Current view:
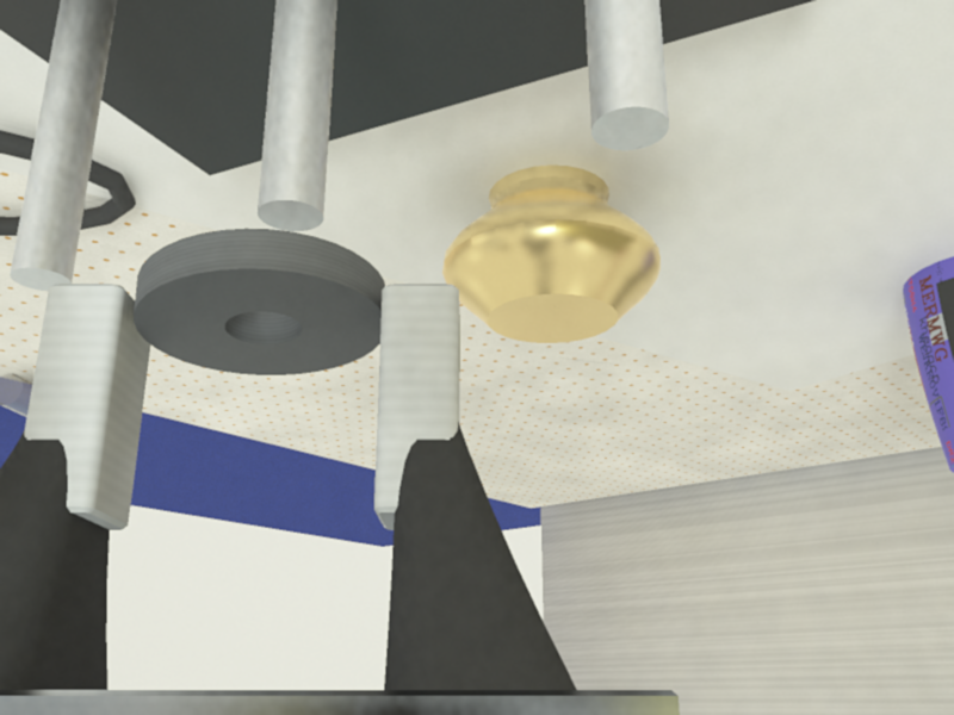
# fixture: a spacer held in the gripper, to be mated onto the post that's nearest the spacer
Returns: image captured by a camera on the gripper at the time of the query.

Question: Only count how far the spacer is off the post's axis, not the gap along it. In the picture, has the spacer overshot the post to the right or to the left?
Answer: It has overshot to the left.
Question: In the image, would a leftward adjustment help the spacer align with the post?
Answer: No
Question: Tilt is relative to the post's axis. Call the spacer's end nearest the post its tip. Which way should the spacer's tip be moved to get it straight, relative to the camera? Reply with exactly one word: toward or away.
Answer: toward
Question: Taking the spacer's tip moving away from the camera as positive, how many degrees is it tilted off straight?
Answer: 4°
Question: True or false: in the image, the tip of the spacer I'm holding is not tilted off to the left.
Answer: False
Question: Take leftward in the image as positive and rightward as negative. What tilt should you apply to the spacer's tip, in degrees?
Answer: -2°
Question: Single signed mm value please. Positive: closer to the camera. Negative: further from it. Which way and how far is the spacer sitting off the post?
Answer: -0.6
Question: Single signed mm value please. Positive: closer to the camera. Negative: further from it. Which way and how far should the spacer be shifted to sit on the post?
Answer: 0.6
